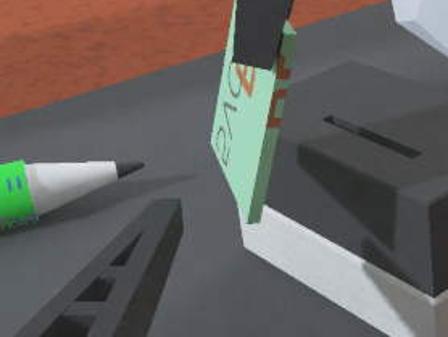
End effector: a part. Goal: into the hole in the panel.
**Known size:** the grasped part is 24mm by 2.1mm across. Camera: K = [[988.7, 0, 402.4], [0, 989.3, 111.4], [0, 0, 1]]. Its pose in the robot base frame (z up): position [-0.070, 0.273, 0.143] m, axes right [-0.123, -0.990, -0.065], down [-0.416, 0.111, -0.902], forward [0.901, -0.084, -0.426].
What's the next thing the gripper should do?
Tilt the part's tail end 17° left and 4° away from the camera, pivoting on its leading end. Turn it 21° counterclockwise, as seen from its tail end. Move the part 23.9 mm right and 15.7 mm away from the camera. Then push it straight in.
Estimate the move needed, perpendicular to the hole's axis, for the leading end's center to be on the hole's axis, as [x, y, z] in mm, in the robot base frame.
[16.2, -23.5, 0.0]
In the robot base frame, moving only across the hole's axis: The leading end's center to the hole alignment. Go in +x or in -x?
+x
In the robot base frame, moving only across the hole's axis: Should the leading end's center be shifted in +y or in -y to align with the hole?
-y
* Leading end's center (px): (233, 181)
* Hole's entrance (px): (369, 135)
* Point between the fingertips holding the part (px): (263, 34)
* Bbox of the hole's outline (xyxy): [320, 114, 423, 158]
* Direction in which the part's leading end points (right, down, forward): [-0.23, 0.87, 0.43]
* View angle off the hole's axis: 64°
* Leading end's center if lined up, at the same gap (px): (368, 122)
